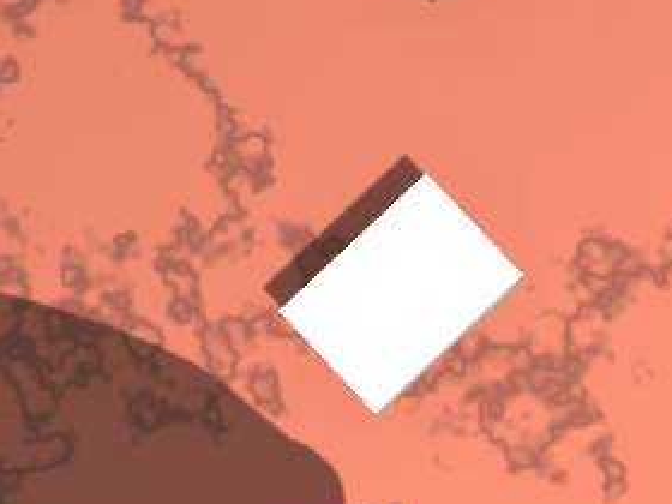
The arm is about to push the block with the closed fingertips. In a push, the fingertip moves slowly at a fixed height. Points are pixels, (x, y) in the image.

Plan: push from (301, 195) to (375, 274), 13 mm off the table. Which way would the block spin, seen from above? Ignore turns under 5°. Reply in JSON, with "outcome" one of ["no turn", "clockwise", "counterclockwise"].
{"outcome": "no turn"}
